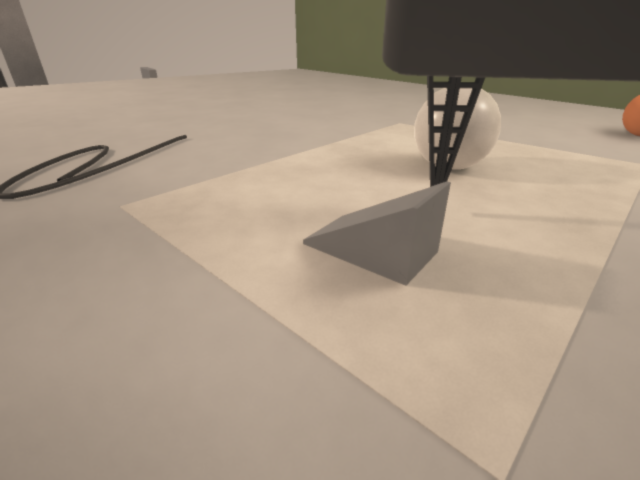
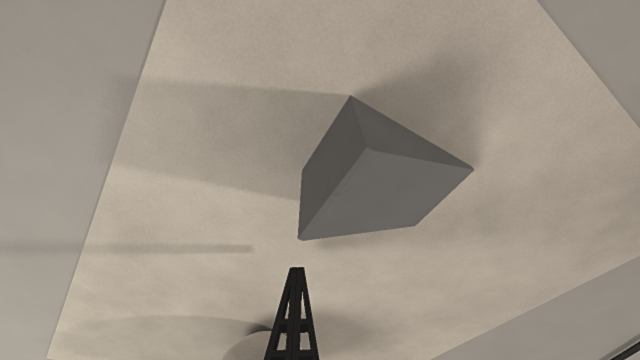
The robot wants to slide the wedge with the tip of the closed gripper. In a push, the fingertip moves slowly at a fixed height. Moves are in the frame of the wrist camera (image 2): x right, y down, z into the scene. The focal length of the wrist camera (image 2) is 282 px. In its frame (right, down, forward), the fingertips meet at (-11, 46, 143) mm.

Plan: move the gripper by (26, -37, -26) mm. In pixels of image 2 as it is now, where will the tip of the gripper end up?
(355, 201)

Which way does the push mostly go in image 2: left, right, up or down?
up

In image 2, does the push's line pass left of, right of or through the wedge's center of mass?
Through it

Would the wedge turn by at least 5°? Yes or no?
No
